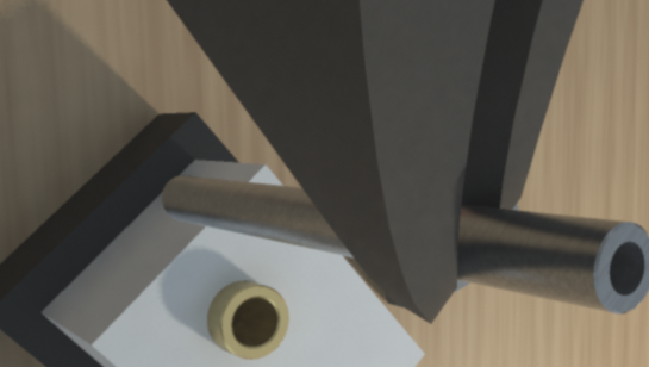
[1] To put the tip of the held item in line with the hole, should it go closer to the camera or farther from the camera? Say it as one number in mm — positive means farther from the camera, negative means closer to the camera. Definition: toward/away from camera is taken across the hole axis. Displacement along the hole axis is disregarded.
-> 25.6
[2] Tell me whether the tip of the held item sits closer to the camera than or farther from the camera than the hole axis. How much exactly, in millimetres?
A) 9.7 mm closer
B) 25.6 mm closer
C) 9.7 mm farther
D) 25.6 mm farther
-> B
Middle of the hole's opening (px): [256, 322]
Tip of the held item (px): [184, 198]
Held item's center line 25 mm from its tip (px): [235, 206]
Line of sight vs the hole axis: 29°
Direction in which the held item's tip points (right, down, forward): [-0.61, -0.12, 0.78]
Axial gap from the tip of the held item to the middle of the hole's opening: 1.2 mm
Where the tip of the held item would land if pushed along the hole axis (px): [181, 197]
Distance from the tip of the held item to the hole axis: 33.7 mm
